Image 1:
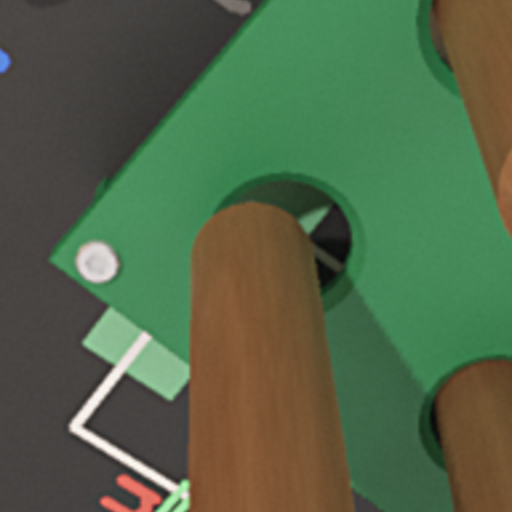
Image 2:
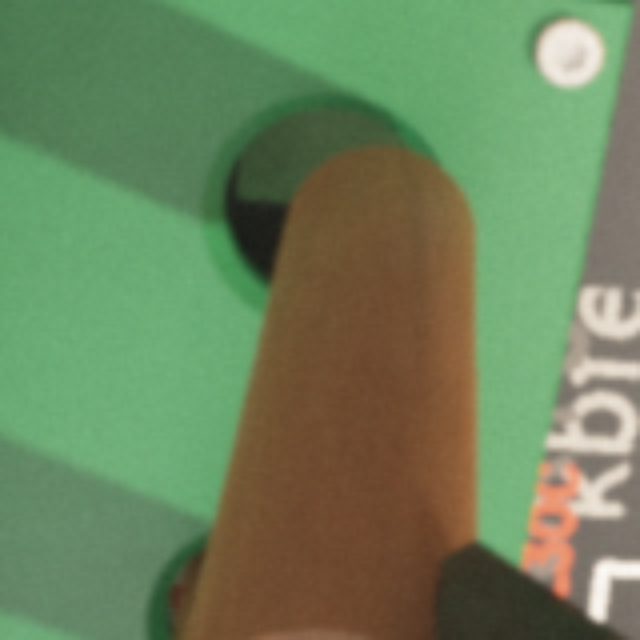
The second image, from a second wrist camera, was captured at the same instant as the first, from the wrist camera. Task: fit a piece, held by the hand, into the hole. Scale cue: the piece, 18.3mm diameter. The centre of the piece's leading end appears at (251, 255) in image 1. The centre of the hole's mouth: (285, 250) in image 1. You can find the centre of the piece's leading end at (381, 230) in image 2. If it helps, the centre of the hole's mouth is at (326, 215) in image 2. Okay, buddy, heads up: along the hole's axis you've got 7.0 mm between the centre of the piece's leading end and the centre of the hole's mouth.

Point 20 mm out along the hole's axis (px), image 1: (285, 309)
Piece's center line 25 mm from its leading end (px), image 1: (257, 334)
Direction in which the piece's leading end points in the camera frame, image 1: [-0.05, -0.58, 0.82]
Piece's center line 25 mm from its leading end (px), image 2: (370, 325)
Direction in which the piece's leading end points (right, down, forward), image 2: [0.03, -0.36, 0.93]
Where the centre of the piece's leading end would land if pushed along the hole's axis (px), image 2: (381, 208)
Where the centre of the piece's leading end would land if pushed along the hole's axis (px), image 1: (252, 236)
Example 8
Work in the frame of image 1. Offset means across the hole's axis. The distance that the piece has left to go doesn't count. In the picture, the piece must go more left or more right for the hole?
More right
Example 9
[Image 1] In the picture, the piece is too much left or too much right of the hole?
Too much left
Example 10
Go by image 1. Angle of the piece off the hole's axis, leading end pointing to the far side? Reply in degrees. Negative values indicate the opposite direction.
0
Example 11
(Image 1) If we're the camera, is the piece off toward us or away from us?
toward us
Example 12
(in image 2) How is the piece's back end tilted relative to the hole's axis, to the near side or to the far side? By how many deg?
Far side, 1°
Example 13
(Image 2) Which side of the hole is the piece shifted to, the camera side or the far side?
The camera side, 0.9 mm.
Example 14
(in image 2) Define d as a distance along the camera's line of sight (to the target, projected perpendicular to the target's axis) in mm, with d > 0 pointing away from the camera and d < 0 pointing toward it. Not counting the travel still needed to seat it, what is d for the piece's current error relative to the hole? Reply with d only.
-0.9
